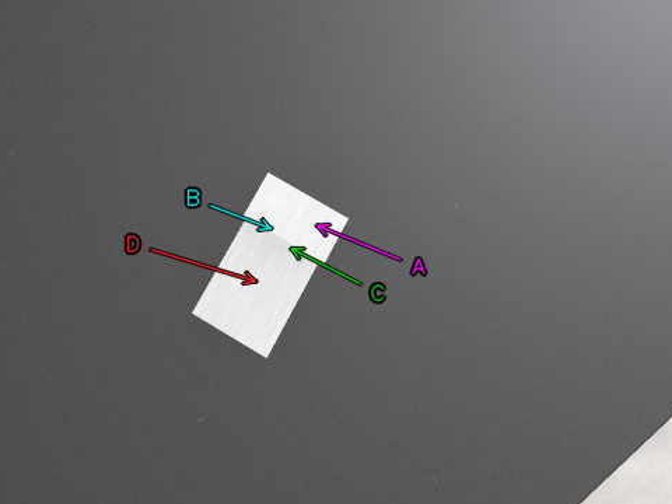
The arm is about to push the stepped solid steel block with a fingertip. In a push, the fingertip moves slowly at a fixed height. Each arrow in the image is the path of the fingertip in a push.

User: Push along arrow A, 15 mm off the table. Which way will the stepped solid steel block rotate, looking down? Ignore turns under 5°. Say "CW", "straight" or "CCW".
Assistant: CCW
